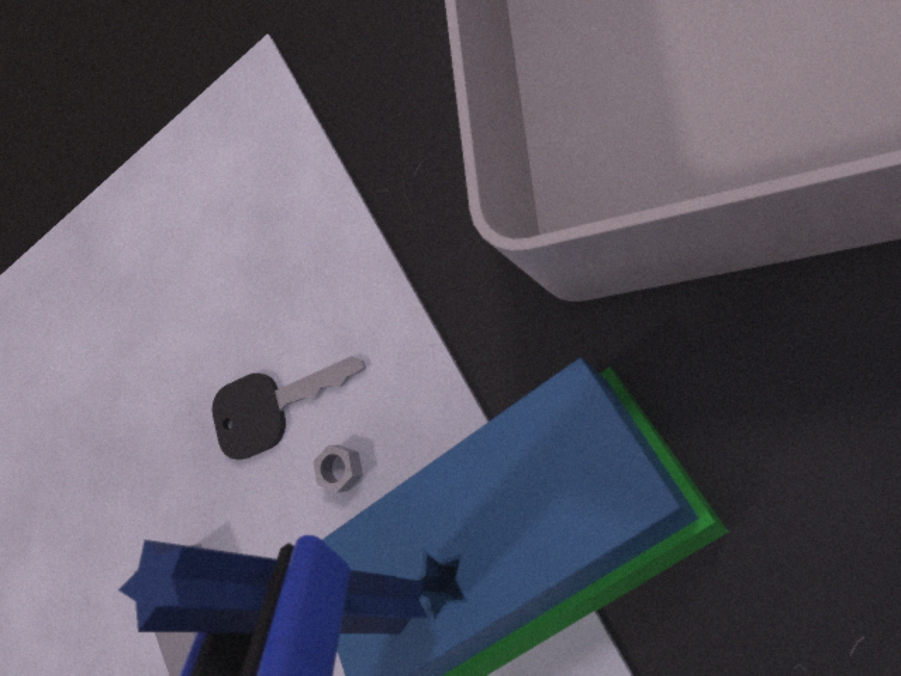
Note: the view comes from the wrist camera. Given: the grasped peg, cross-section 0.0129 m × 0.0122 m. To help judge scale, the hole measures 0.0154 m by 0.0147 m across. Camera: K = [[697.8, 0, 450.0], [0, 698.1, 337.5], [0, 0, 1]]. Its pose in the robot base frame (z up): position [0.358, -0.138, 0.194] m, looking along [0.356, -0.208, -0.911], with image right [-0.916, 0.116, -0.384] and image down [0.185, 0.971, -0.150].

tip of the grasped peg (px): [405, 603]
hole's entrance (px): [437, 583]
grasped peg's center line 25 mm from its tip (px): [345, 598]
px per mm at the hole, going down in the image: 4.3
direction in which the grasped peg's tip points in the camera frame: [0.43, 0.36, 0.83]
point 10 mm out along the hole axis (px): [416, 582]
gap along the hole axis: 9.2 mm
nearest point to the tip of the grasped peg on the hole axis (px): [418, 582]
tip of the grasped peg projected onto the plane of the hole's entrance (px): [425, 603]
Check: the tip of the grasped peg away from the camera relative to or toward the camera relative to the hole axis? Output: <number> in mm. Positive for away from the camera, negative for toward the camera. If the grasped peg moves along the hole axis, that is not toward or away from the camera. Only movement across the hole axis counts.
3.1
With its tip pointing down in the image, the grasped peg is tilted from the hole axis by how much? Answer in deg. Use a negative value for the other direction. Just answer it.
2
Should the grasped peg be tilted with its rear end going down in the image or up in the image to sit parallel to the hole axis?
down
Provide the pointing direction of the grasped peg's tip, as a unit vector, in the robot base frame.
[-0.04, 0.22, -0.97]
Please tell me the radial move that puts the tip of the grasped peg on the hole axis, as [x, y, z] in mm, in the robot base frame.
[-3.5, -4.3, -0.5]
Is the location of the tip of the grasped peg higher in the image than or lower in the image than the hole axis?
lower
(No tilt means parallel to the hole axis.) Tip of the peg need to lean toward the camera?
Yes
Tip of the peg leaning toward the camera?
No
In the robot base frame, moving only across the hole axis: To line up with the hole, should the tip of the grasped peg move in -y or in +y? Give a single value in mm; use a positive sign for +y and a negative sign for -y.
-4.3
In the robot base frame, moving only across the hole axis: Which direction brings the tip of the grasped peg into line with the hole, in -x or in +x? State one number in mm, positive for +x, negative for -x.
-3.5
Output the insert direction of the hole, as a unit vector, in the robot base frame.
[-0.09, 0.20, -0.98]
